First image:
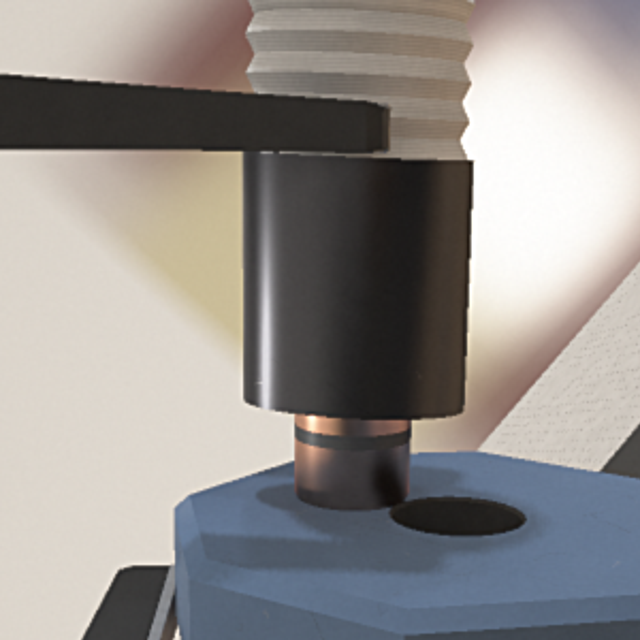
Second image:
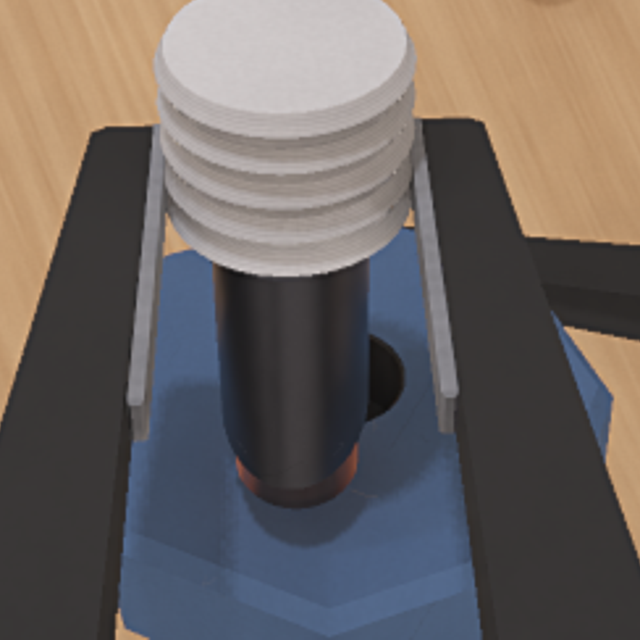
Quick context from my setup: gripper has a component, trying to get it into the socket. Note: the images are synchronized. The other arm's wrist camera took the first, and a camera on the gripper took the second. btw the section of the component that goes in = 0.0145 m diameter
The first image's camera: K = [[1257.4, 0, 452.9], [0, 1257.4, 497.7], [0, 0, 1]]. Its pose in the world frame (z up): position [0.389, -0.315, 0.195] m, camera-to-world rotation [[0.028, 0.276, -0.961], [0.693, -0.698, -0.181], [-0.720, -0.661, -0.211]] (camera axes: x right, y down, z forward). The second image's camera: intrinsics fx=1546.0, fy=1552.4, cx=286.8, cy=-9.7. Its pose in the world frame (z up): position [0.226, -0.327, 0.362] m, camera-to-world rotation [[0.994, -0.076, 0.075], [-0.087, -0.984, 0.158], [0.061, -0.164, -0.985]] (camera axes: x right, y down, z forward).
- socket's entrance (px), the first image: (457, 515)
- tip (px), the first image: (351, 495)
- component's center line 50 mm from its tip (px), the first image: (359, 79)
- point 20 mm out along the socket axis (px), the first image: (464, 352)
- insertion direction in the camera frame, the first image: [-0.04, 0.96, 0.27]
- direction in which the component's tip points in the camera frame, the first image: [-0.04, 0.96, 0.27]
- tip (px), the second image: (297, 462)
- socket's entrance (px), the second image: (339, 375)
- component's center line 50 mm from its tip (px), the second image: (287, 125)
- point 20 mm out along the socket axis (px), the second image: (338, 256)
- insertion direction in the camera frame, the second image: [0.02, 0.84, 0.54]
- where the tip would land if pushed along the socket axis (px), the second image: (297, 462)
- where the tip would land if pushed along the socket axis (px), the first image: (351, 496)
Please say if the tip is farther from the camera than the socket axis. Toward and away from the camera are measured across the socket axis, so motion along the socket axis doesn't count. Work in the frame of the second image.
no
